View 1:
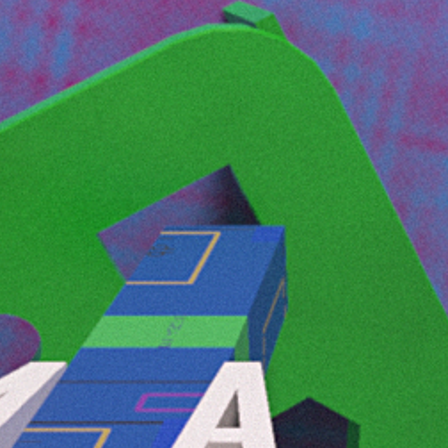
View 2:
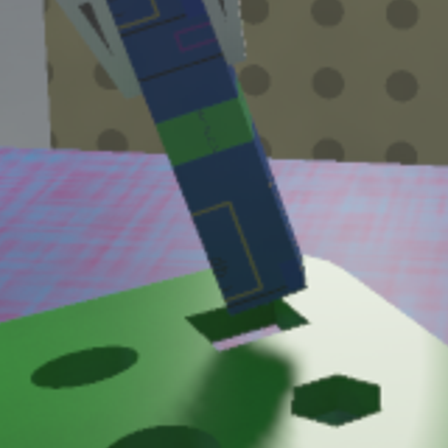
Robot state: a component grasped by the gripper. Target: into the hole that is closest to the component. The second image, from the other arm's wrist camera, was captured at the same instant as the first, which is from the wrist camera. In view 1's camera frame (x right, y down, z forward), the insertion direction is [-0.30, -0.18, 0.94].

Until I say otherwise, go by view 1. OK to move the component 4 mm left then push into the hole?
No. Tilt the component's tail end 17.1° right and 5.0° toward the top of the picture, pivoting on its tip. Turn it 24.9° counterclockwise, as seen from its tail end. Then make that move, and push it straight in.
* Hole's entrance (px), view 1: [191, 248]
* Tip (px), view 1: [228, 266]
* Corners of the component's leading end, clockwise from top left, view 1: [166, 224], [285, 224], [288, 307], [171, 307]
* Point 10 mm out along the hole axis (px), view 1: [199, 265]
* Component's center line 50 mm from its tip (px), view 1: [144, 432]
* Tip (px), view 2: [267, 287]
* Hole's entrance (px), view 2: [247, 320]
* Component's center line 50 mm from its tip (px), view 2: [182, 61]
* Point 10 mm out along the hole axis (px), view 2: [246, 273]
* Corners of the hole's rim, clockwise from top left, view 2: [183, 317], [274, 292], [312, 323], [218, 351]
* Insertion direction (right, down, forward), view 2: [-0.02, 0.97, 0.23]
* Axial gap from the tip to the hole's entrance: 7 mm
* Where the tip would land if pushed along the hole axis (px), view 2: [268, 321]
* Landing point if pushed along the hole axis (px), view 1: [220, 254]
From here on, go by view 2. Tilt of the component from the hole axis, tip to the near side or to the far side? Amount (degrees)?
Far side, 5.3°
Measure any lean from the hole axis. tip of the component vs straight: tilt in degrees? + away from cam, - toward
+5.3°
